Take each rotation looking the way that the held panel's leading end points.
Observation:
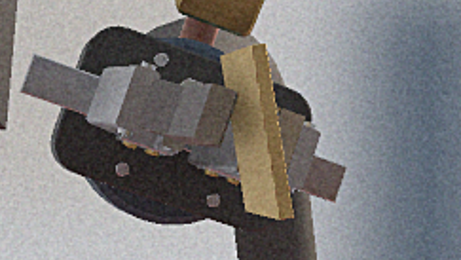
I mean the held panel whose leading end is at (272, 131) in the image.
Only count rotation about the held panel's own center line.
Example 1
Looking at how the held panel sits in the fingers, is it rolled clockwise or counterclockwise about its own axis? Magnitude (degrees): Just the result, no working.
29° clockwise
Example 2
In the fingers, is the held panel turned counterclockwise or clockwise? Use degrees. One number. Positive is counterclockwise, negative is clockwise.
-29
